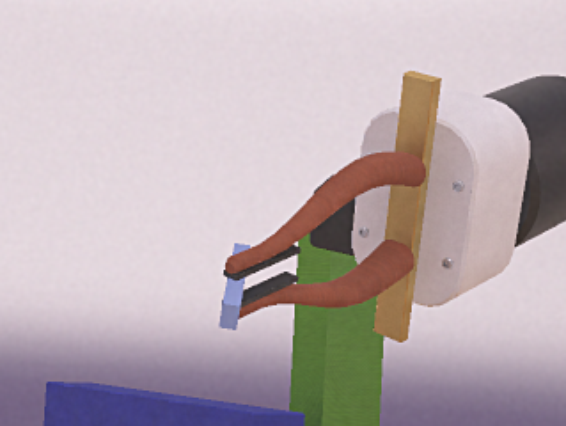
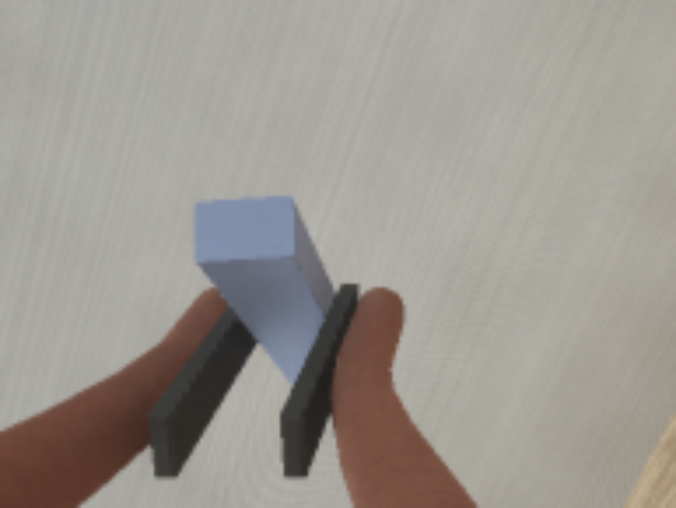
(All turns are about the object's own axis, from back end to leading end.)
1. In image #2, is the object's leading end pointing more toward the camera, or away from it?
Away

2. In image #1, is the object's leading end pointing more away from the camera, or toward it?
Toward
